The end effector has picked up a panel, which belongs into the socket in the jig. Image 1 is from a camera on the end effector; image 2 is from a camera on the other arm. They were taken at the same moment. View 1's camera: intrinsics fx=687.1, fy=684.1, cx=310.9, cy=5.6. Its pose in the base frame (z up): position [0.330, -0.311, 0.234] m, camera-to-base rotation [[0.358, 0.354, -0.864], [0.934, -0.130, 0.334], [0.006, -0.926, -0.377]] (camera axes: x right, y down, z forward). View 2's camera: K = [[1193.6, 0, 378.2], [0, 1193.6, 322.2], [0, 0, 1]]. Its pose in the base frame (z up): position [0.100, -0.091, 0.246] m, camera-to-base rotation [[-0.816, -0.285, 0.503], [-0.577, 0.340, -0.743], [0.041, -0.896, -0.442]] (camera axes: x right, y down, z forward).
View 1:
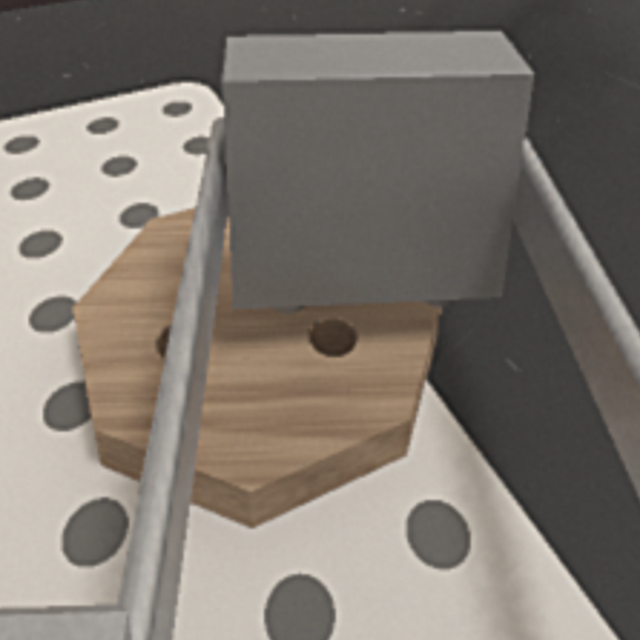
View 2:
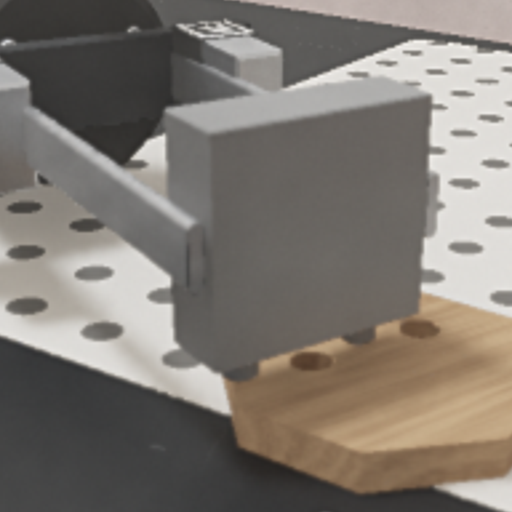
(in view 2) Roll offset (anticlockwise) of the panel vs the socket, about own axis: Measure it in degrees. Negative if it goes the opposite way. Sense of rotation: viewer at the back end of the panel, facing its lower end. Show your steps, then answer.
Across its lower end, its midline runs from [222, 378] to [371, 333]
Matched to the socket, that would run from [221, 377] to [373, 333]
So it's rolled about 1° anticlockwise
Answer: 1

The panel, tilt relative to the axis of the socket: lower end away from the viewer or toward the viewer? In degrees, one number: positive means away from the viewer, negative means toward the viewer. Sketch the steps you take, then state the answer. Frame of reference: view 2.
Lower end at [300, 355]
50 mm back along its center line: [303, 121]
If it were straight, that would be at [303, 121]
The difference has a component of 0.0 px away from the viewer
At about 1.56 px/mm, that's 0.0 / 1.56 = 0.0 mm
Its back end leans asin(0.0 / 50) = 0° that way
Answer: 0

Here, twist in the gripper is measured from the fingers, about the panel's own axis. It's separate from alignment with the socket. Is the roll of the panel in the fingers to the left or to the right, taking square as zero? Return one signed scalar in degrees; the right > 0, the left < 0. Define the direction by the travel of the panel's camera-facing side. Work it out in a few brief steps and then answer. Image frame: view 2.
Across its lower end, its midline runs from [222, 378] to [371, 333]
Square in the fingers, that would run from [220, 377] to [373, 334]
So it's rolled about 2° to the right
Answer: 2

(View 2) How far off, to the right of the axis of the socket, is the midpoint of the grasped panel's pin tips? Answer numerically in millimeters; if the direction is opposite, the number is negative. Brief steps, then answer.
Lower end at [300, 355], socket at [366, 343]
Gap along the axis ≈ 5.1 mm
Pushed straight in, it lands at [299, 376]
Its miss has a component of 66.1 px to the left
Scale that way ≈ 4.64 px/mm
Offset = 66.1 / 4.64 = 14.2 mm
Answer: -14.2

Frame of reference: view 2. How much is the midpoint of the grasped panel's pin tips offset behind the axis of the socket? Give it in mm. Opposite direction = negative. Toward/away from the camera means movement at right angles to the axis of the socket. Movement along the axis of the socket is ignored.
-15.8

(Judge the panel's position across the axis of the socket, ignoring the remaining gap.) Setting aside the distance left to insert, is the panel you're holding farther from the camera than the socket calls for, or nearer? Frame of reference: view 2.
Nearer
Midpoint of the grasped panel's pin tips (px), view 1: [362, 296]
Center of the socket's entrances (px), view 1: [257, 338]
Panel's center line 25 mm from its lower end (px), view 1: [366, 193]
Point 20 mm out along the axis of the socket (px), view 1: [254, 257]
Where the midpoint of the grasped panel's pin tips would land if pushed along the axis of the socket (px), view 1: [361, 315]
